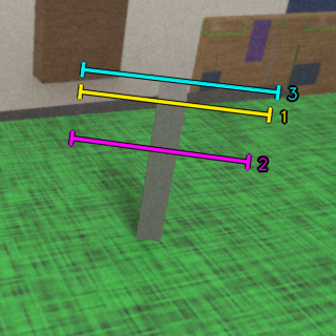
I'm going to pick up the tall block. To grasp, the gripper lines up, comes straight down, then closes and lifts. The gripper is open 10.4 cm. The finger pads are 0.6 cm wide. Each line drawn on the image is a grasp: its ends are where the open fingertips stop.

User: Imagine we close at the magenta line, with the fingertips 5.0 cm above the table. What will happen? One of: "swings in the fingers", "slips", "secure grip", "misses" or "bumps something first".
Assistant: secure grip
